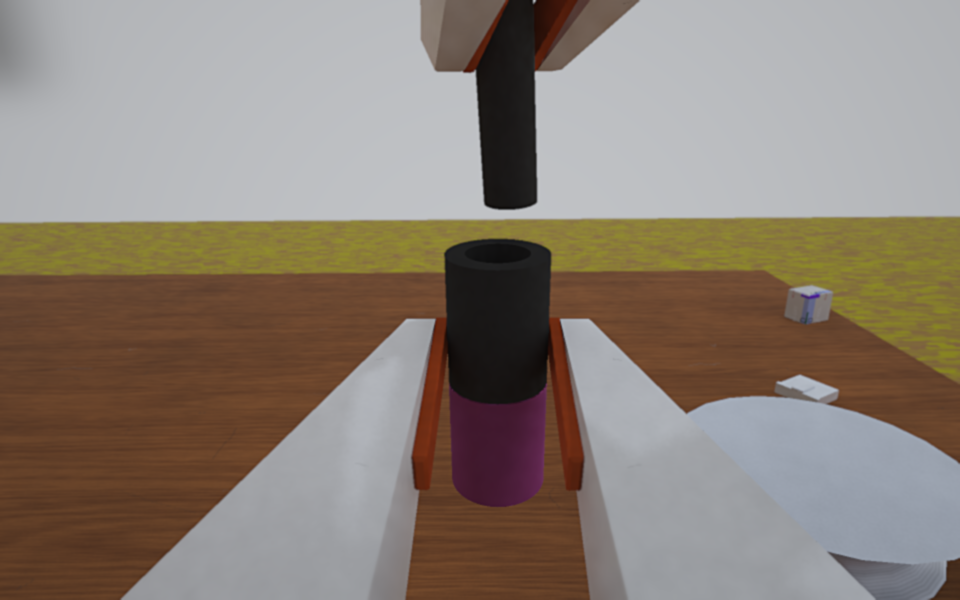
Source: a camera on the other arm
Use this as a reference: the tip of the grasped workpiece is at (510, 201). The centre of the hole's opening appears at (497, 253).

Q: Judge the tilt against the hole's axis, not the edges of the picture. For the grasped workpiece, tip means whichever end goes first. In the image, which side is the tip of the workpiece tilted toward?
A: Right

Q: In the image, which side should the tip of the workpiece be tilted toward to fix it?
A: Left

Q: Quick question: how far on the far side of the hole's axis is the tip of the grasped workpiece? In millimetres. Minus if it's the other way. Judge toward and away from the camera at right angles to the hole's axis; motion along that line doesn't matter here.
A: 7

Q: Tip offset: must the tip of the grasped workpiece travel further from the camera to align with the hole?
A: no

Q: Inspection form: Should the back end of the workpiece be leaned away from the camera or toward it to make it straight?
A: The back end should be leaned 5° away from the camera.

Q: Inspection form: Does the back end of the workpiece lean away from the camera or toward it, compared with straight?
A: The back end leans 5° toward the camera.

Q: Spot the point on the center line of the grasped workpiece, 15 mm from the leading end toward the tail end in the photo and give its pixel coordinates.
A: (506, 93)

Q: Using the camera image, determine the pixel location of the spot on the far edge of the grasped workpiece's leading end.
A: (510, 194)

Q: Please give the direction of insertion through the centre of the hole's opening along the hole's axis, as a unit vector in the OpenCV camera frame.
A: [0.01, 0.93, 0.38]

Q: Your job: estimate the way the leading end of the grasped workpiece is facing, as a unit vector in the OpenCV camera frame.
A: [0.06, 0.89, 0.45]

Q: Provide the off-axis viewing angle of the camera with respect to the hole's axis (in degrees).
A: 73

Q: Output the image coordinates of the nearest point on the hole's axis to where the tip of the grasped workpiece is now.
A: (497, 212)

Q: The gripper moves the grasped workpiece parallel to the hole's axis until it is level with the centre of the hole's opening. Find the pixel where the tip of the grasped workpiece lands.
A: (510, 239)
